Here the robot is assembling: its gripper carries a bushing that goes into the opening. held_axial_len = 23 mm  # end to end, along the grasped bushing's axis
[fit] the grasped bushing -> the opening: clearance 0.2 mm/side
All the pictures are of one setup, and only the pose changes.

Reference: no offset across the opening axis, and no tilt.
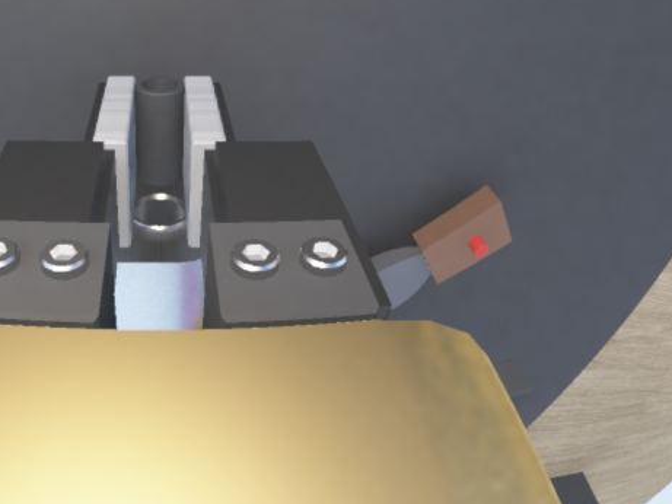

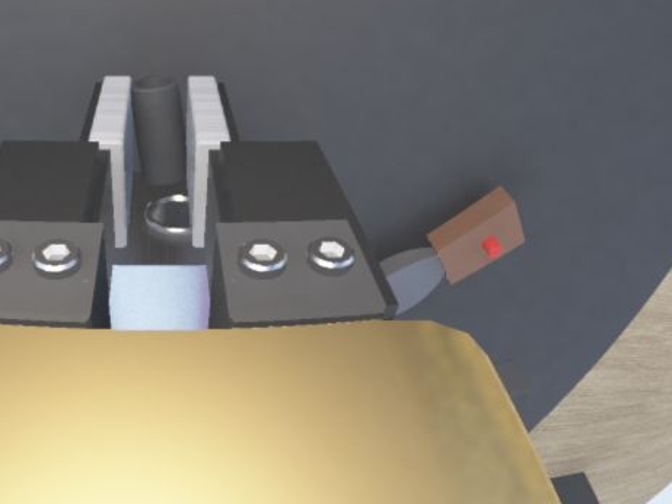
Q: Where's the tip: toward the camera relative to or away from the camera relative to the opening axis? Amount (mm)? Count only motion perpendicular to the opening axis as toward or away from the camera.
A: away, 0.5 mm
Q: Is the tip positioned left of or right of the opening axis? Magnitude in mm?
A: left, 3.2 mm
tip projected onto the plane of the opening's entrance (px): [165, 209]
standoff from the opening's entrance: 10.5 mm

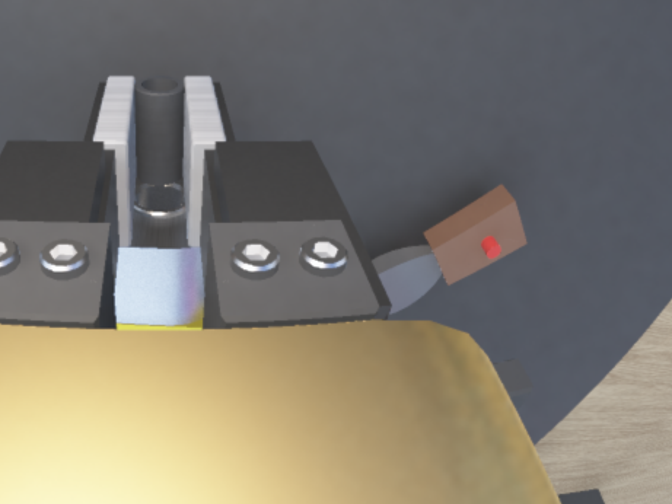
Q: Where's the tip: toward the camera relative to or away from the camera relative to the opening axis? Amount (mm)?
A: 0.0 mm
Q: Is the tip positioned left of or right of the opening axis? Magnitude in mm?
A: left, 0.1 mm
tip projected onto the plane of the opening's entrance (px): [159, 195]
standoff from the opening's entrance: 6.4 mm

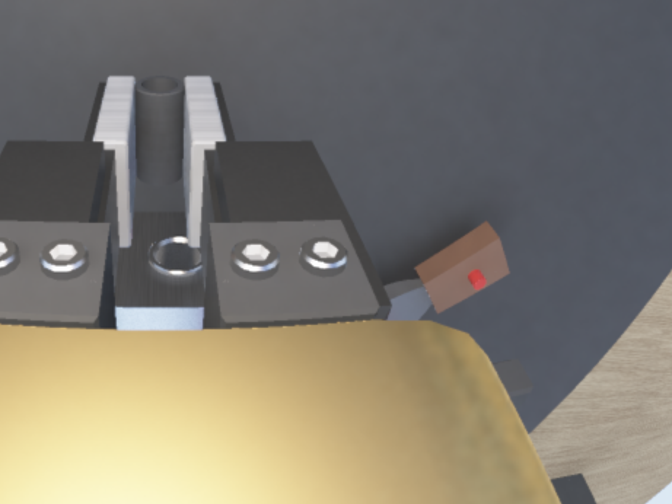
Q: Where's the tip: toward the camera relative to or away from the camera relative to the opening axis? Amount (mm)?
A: away, 0.1 mm
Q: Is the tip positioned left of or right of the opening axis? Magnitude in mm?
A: left, 5.1 mm
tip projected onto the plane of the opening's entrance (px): [159, 252]
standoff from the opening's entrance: 24.9 mm

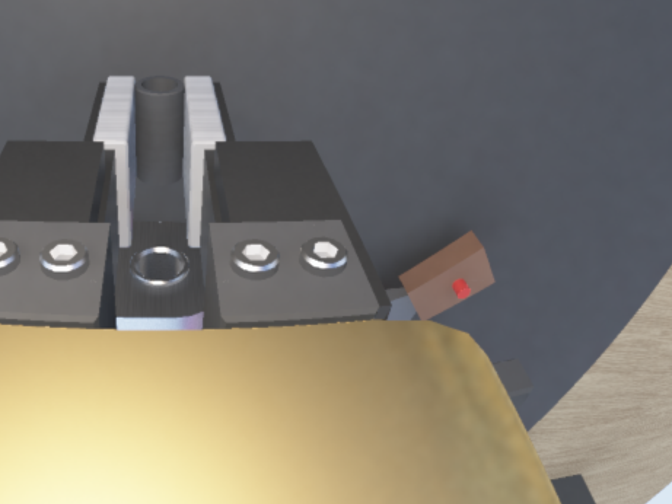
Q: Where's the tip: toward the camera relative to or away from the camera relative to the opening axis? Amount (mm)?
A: 0.0 mm
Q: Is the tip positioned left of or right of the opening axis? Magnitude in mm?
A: right, 0.1 mm
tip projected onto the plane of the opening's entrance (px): [159, 262]
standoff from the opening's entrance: 28.6 mm

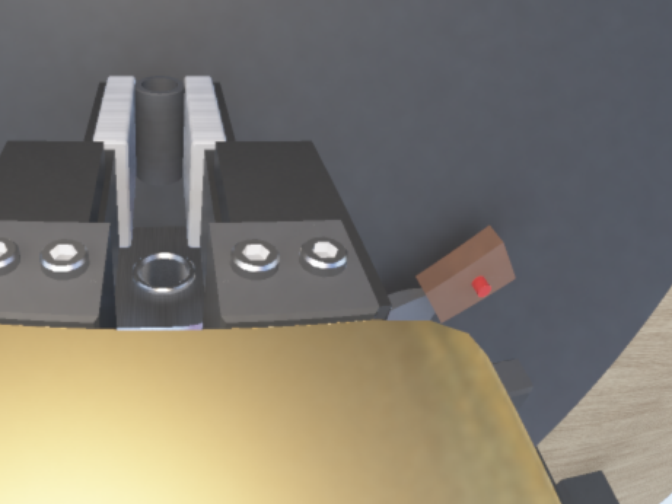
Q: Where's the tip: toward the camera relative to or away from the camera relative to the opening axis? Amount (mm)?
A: away, 6.5 mm
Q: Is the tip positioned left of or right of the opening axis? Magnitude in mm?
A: 0.0 mm
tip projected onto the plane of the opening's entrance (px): [162, 254]
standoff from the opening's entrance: 25.1 mm

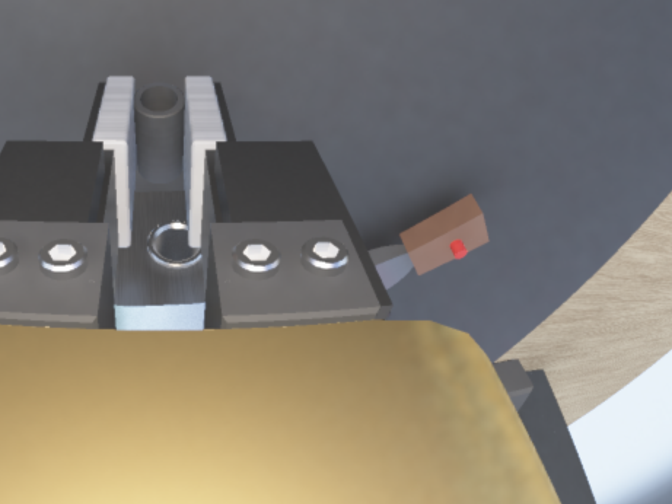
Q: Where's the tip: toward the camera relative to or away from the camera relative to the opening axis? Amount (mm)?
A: away, 5.1 mm
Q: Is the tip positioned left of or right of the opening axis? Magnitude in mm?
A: left, 5.0 mm
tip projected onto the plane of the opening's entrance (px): [159, 227]
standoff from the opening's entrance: 23.6 mm

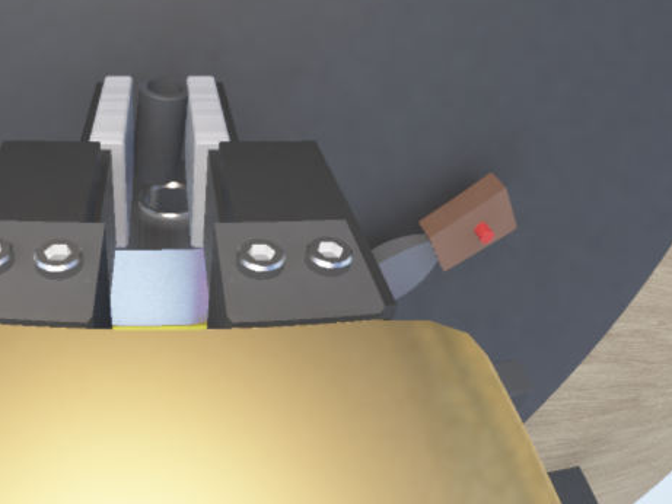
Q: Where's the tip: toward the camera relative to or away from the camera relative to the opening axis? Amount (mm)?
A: toward, 0.3 mm
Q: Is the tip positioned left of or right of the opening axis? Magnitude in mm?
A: left, 4.1 mm
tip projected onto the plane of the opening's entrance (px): [154, 197]
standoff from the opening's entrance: 7.5 mm
